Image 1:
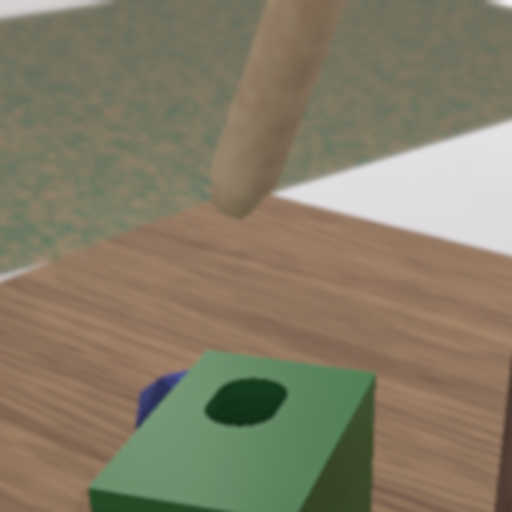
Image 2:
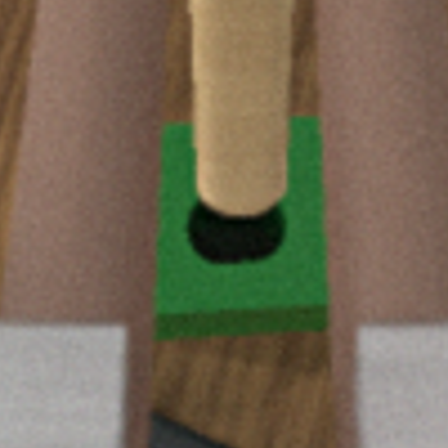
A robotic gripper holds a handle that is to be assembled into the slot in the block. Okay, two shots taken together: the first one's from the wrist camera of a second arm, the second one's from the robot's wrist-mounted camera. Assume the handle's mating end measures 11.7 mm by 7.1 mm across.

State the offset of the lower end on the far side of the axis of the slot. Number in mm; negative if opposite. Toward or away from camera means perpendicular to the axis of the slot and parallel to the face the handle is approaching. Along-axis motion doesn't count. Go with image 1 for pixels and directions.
+0.2

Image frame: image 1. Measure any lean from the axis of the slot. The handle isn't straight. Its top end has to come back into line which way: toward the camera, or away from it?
away

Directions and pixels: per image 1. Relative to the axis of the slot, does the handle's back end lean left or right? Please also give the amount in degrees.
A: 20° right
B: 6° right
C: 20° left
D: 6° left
A

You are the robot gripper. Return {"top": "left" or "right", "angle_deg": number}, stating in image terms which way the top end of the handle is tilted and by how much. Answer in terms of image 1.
{"top": "right", "angle_deg": 20}
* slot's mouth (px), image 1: (246, 401)
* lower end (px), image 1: (234, 206)
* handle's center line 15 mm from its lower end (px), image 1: (273, 94)
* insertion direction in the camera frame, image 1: [-0.01, 0.82, 0.57]
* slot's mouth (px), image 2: (236, 226)
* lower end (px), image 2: (241, 199)
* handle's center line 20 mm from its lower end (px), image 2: (241, 112)
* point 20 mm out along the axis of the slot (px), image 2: (240, 204)
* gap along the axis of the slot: 27.7 mm
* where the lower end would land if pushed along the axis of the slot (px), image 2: (237, 230)
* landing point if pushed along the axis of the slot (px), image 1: (242, 400)

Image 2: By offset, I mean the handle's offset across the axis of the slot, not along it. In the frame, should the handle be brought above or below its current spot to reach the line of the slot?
Above

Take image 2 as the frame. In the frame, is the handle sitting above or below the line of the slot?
Below

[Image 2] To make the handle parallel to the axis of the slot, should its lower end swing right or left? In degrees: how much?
left, 1°

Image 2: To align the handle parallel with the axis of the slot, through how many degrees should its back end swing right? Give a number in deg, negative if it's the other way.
+1
